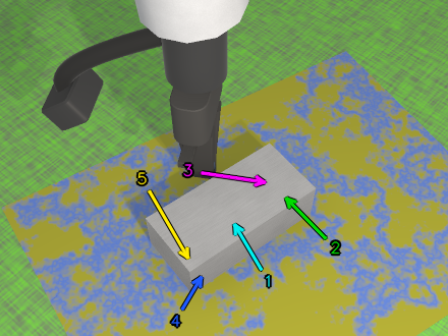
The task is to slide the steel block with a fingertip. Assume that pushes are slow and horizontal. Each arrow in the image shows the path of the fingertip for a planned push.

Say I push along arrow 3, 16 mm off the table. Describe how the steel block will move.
It slides, and turns clockwise by about 25° (seen from above).

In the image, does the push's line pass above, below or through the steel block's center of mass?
Above it

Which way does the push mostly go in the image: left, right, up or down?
right
